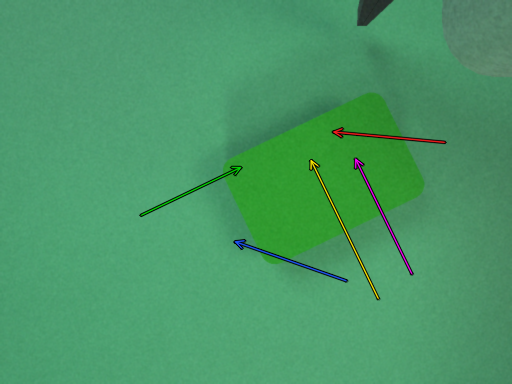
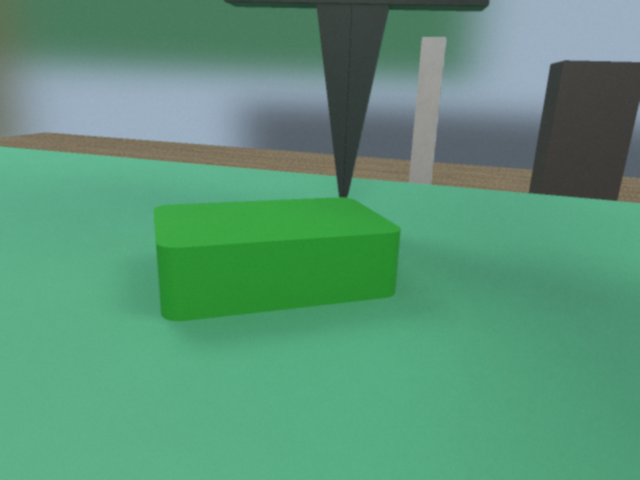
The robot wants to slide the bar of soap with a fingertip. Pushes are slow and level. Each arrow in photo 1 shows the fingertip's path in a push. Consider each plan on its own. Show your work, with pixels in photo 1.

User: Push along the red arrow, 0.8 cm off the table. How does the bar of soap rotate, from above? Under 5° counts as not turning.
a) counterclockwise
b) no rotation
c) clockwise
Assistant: Center of mass: [319, 179]
Path: [444, 142] to [333, 132]
Looking along the push, its line passes 2.5 cm right of the center of mass.
Pushing on the right turns it counterclockwise.
Answer: a

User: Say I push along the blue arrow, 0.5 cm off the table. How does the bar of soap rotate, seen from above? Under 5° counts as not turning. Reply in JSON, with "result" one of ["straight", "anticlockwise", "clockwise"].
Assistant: Center of mass: [319, 179]
Path: [346, 280] to [235, 241]
Looking along the push, its line passes 4.4 cm left of the center of mass.
Pushing on the left turns it clockwise.
Answer: {"result": "clockwise"}

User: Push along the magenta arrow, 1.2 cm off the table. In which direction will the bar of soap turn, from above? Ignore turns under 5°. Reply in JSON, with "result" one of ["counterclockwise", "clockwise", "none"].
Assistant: Center of mass: [319, 179]
Path: [411, 273] to [355, 159]
Looking along the push, its line passes 2.1 cm right of the center of mass.
Pushing on the right turns it counterclockwise.
Answer: {"result": "counterclockwise"}
